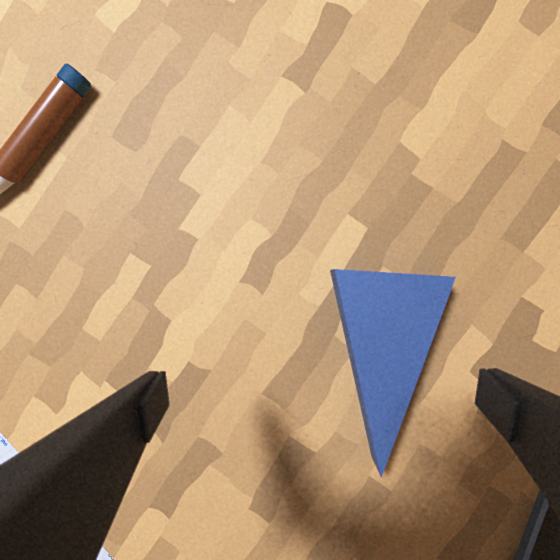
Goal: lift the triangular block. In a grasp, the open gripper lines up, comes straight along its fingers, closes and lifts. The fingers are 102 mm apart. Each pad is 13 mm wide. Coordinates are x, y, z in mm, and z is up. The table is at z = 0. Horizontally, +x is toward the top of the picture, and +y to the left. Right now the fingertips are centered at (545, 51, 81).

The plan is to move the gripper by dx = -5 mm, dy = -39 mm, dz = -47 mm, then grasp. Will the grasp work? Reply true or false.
false
